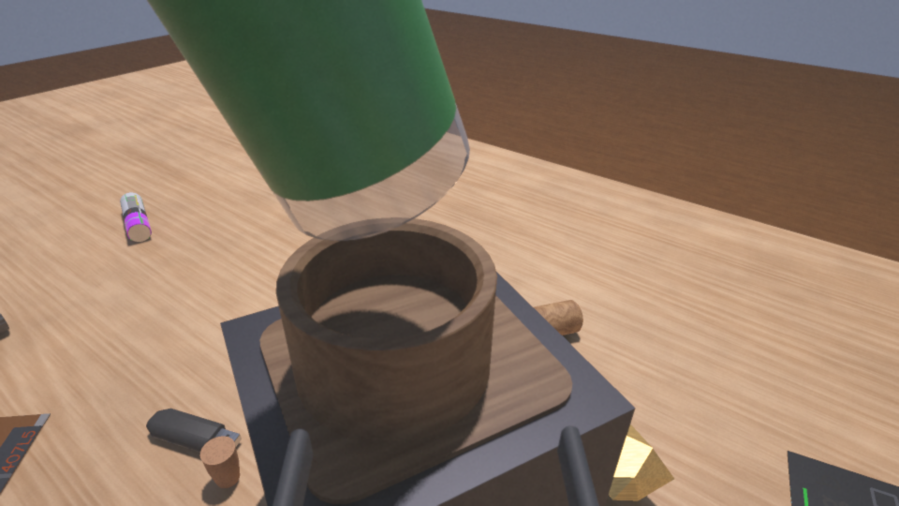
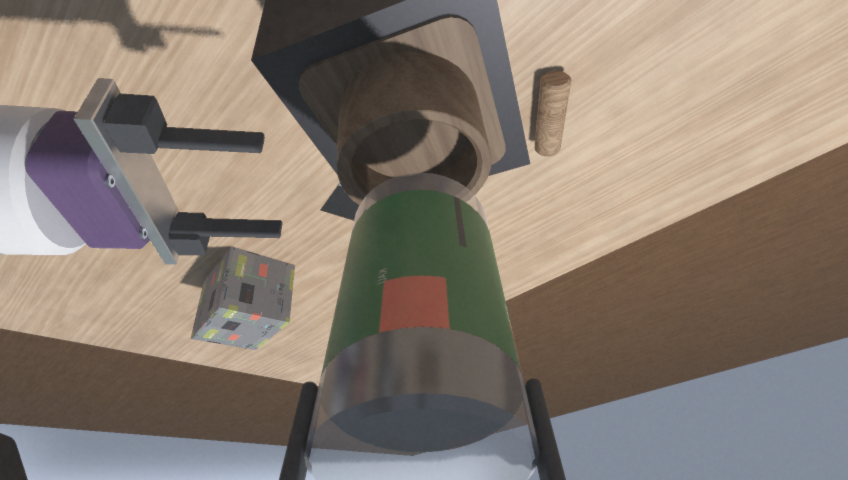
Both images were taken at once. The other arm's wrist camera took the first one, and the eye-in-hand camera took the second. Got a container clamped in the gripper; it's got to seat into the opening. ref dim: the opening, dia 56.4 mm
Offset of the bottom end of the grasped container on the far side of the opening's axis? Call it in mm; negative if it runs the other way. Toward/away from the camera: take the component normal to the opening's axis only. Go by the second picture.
-0.4
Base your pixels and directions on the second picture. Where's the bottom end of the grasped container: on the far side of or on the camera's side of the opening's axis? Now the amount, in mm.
camera's side, 0.4 mm
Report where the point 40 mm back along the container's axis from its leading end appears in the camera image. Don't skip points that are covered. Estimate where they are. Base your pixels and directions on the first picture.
(314, 43)
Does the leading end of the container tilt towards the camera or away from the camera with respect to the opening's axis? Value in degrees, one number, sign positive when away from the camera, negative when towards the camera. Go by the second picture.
+20
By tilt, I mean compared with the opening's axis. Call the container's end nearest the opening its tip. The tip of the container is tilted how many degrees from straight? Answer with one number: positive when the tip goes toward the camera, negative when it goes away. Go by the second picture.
-20°
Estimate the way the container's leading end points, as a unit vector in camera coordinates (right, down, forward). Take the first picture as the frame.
[0.31, 0.71, 0.63]
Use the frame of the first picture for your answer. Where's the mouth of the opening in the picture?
(388, 271)
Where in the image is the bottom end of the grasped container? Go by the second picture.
(420, 229)
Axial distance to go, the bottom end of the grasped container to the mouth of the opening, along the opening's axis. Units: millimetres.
32.0 mm
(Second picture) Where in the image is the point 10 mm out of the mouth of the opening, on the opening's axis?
(416, 189)
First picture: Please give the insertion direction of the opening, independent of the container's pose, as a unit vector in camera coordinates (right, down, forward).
[-0.01, 0.83, 0.56]
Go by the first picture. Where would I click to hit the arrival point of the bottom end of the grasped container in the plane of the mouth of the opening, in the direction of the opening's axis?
(386, 272)
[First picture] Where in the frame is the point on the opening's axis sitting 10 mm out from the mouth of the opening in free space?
(386, 245)
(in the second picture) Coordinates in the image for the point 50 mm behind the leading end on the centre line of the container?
(421, 321)
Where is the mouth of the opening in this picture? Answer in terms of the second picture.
(415, 172)
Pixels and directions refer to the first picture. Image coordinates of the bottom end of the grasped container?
(380, 180)
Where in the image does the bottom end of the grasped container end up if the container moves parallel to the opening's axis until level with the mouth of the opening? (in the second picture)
(415, 171)
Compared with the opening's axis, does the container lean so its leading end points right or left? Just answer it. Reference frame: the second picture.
right
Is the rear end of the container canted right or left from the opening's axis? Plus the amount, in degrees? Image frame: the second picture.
left, 3 degrees
